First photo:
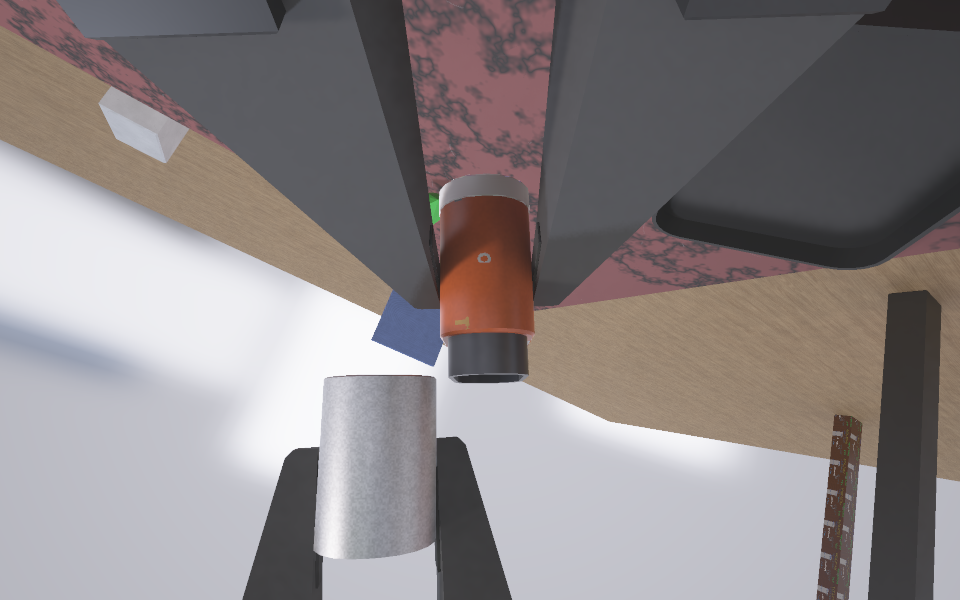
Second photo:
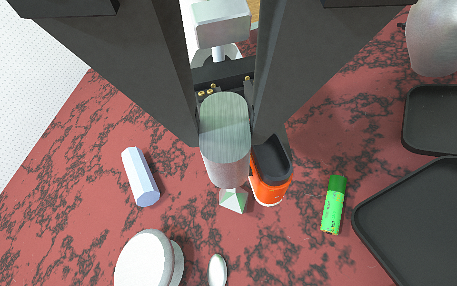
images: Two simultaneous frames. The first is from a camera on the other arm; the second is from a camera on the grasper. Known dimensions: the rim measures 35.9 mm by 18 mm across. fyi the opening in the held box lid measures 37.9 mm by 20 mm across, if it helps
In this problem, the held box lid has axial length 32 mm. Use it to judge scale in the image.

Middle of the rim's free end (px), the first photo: (488, 379)
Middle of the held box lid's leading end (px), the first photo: (382, 381)
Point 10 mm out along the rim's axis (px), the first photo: (489, 421)
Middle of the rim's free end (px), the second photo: (270, 152)
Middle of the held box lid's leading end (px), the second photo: (228, 155)
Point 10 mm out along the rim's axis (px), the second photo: (272, 143)
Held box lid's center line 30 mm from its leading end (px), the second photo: (224, 125)
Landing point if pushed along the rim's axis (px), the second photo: (228, 155)
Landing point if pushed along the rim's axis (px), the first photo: (382, 380)
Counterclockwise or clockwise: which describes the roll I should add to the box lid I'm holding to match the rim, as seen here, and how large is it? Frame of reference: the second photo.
Counterclockwise, 12°.
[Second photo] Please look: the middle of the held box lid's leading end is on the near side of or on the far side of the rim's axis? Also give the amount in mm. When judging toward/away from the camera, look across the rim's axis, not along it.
Near side, 4 mm
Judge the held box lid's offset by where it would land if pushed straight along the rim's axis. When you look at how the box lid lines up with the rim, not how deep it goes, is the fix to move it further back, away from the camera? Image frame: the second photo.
Yes
